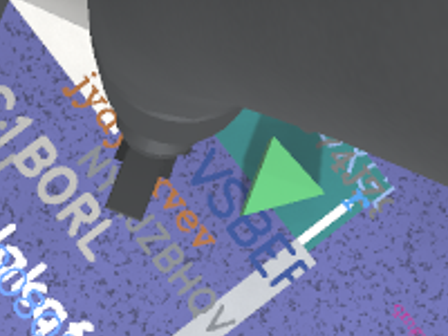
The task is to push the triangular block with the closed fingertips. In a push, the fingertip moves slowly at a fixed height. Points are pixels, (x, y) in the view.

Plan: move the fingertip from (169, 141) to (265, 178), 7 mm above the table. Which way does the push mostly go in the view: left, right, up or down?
right

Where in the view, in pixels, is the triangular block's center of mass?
(277, 182)

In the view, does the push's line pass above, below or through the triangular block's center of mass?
Through it

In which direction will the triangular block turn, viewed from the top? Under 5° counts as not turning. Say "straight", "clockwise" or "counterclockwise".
straight
